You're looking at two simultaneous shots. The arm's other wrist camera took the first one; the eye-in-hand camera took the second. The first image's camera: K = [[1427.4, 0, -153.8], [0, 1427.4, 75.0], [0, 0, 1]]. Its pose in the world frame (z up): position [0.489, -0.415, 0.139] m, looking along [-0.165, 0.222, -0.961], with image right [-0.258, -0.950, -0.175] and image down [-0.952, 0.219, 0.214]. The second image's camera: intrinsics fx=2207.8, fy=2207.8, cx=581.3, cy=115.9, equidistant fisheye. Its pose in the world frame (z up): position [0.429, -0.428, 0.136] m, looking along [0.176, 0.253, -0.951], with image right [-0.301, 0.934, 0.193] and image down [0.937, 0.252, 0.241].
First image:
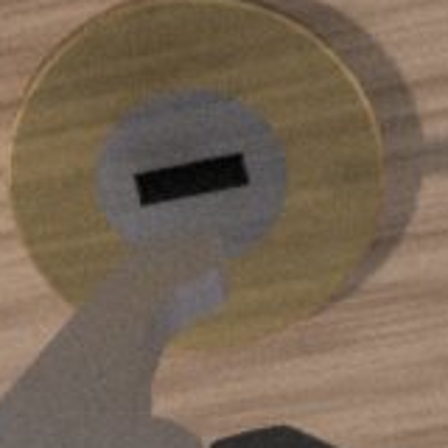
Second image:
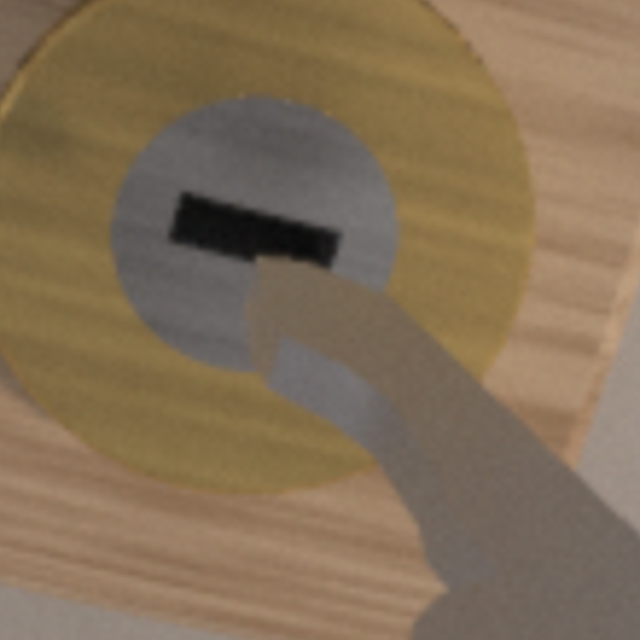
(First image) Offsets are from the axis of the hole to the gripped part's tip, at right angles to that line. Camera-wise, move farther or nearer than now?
Nearer

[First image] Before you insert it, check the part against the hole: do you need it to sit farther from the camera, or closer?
Closer

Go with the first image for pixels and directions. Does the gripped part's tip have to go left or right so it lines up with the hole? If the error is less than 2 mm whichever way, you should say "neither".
neither

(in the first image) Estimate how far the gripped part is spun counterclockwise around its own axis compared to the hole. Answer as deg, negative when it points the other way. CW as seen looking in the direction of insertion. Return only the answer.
2
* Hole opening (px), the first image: (191, 179)
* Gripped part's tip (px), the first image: (203, 241)
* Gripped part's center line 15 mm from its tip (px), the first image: (136, 332)
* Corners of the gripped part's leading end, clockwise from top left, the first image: (182, 226), (216, 223), (225, 256), (191, 259)
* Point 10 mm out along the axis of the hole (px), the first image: (199, 221)
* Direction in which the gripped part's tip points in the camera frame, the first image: [0.47, -0.26, 0.84]
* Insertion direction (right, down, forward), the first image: [0.17, -0.21, 0.96]
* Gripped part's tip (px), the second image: (275, 284)
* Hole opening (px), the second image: (255, 236)
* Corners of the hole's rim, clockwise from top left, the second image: (180, 190), (343, 231), (328, 281), (166, 241)
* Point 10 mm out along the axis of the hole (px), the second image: (267, 303)
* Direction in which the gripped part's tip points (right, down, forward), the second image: [-0.48, -0.33, 0.82]
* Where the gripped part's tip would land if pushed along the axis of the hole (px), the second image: (261, 213)
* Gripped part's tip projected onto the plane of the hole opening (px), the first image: (194, 194)

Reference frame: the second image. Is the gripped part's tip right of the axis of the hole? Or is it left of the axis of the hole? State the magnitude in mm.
0.5 mm right

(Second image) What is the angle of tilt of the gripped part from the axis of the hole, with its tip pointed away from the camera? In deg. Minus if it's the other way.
-9

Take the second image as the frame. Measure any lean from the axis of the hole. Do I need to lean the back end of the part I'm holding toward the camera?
Yes.
